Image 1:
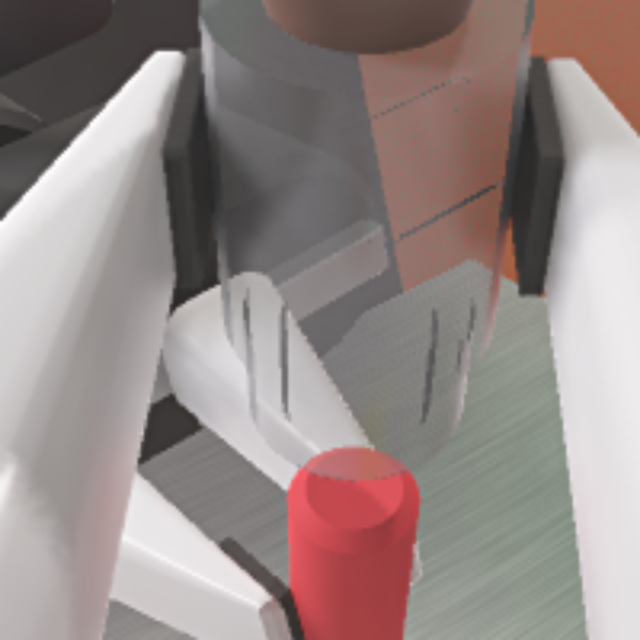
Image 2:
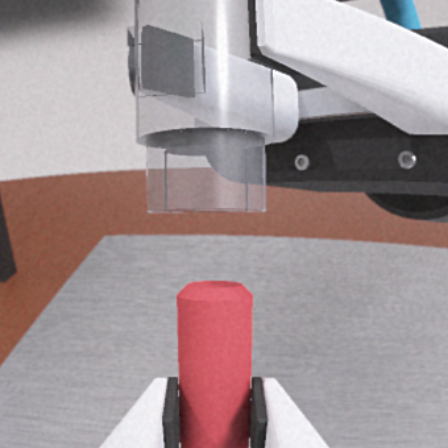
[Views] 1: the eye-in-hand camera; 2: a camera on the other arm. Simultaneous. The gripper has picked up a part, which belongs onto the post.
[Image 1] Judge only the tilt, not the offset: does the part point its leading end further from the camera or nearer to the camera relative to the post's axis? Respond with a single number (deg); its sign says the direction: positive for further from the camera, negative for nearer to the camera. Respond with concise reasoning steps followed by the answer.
If it were straight, the part would be seen about 39° from end-on
It's seen about 39° from end-on
Its back end leans 39 - 39 = 0°
So: 0
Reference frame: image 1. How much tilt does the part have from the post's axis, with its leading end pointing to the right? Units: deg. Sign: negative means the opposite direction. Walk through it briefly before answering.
Leading end at (356, 396)
30 mm back along its center line: (363, 176)
If it were straight, that would be at (363, 176)
The difference has a component of 0.0 px to the right
At about 11.67 px/mm, that's 0.0 / 11.67 = 0.0 mm
Its back end leans asin(0.0 / 30) = 0° that way
So: 0
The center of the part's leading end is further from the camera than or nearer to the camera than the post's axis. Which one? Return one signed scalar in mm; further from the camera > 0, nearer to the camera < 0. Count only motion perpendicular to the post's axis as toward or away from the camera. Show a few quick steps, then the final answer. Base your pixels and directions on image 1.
Image 1: leading end at (356, 396), post at (354, 488)
Image 2: leading end at (206, 211), post at (214, 284)
Let g be the gap along the axis, d the offset away from image 1's camera, and s the offset to the right in image 1
s ≈ -0.2 mm
In image 1 it looks 9.7 mm out along the axis: 0.56 g + 0.83 d = 9.7
In image 2 it looks 13.7 mm out along the axis: 0.99 g - 0.1 d + 0.09 s = 13.7
Solving: g = 14.1 mm, d = 2.2 mm
So: +2.2
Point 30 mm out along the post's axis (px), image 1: (360, 306)
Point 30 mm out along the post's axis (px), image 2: (212, 129)
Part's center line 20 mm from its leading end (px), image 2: (204, 107)
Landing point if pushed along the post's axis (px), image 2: (207, 285)
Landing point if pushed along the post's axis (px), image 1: (353, 473)
